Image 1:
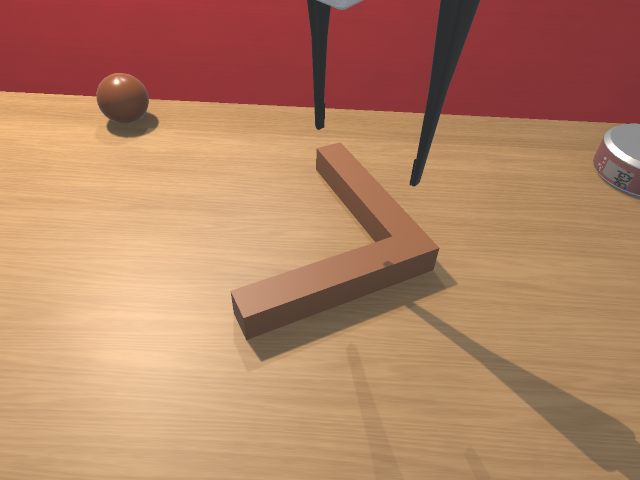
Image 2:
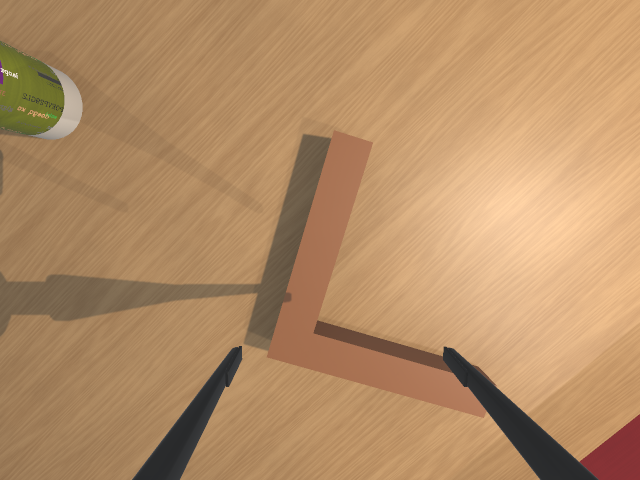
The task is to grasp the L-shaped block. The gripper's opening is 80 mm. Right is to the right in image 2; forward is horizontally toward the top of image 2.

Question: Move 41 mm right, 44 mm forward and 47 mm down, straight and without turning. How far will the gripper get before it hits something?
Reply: All the way

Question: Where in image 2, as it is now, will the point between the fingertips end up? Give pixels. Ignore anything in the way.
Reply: (413, 231)

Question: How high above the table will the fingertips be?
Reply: 58 mm

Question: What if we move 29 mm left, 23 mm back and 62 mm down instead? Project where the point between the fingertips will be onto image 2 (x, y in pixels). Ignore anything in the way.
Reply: (286, 337)

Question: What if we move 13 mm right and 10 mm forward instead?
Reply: (376, 329)
